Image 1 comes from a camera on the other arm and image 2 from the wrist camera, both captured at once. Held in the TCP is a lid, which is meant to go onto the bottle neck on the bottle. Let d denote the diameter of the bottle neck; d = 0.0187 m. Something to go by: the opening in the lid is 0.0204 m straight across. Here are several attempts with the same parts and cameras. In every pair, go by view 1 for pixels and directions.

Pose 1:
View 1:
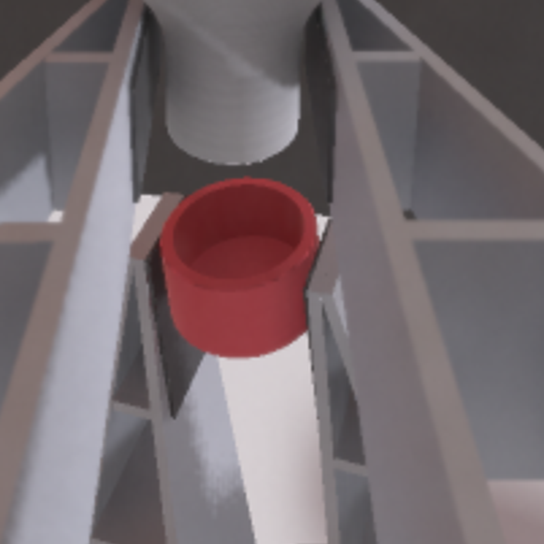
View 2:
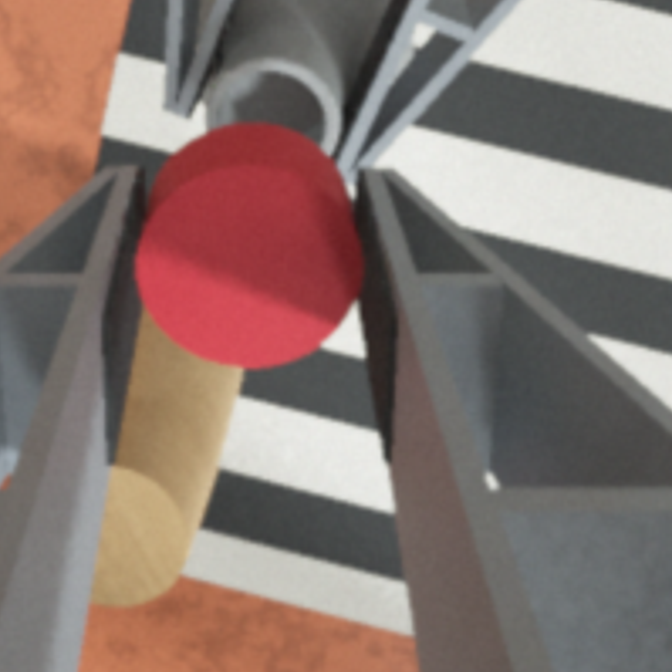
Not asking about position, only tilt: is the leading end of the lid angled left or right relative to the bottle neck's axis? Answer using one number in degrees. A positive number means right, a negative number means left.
-7

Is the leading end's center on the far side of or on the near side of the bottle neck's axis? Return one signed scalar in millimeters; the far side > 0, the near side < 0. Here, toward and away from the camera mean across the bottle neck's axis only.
2.9

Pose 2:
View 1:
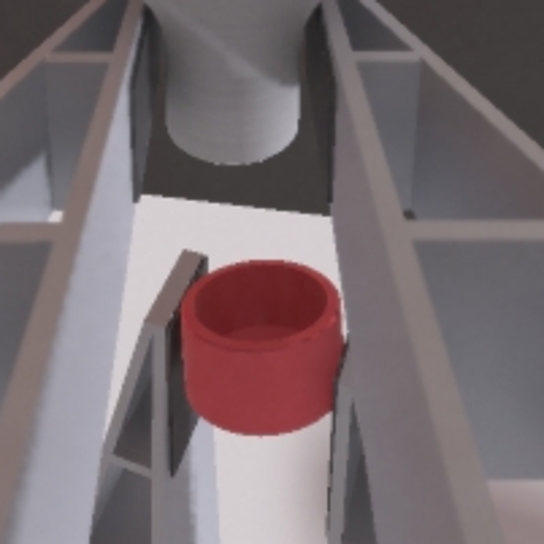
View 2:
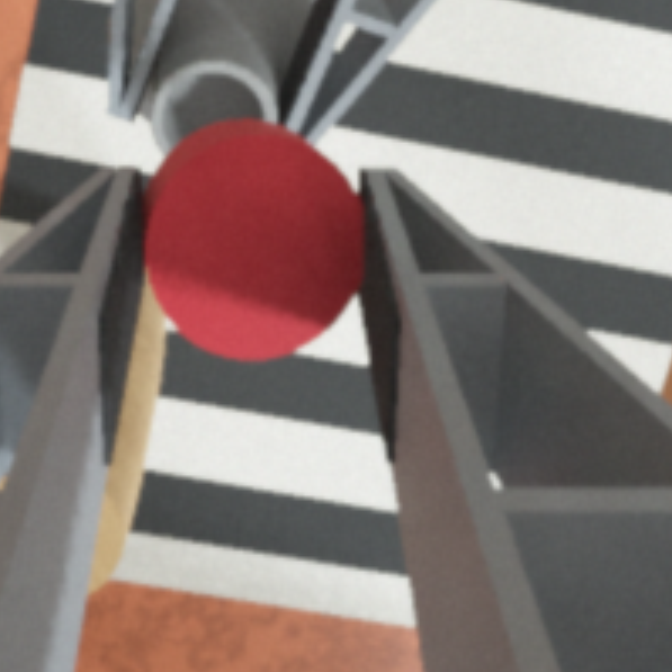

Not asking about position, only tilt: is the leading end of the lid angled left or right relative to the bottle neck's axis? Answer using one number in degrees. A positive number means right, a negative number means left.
-4

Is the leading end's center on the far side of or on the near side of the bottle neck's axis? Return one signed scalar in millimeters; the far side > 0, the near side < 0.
-1.5

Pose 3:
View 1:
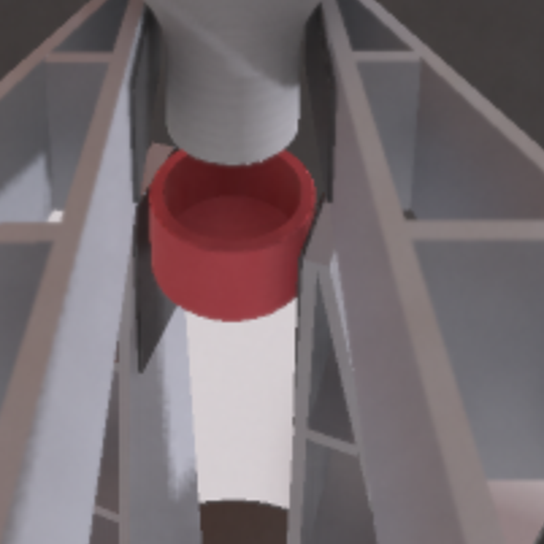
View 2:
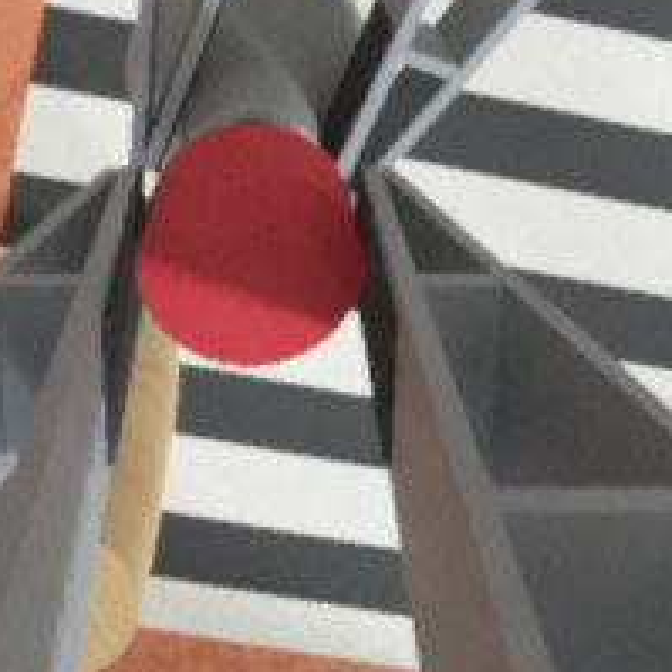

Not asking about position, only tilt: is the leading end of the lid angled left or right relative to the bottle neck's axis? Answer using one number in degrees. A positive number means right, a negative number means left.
0

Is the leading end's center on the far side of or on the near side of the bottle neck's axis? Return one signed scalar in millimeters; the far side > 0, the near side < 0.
0.0

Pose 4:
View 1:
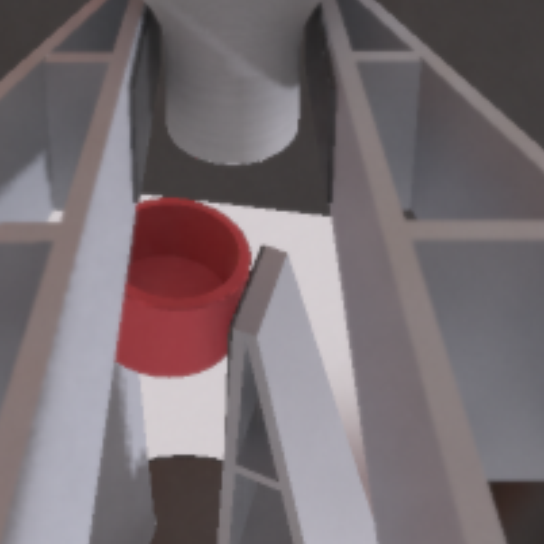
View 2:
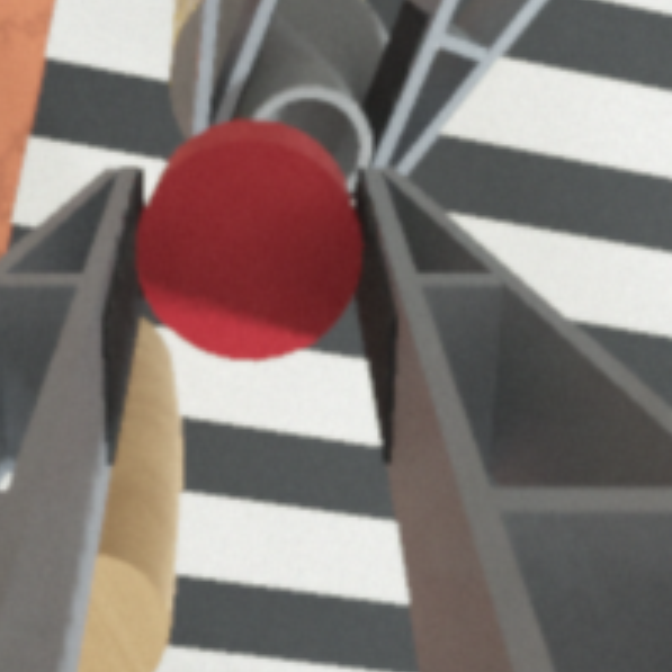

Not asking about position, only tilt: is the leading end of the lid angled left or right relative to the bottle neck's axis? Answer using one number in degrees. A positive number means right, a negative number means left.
7

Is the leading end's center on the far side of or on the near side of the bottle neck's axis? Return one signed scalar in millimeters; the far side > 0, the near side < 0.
3.7
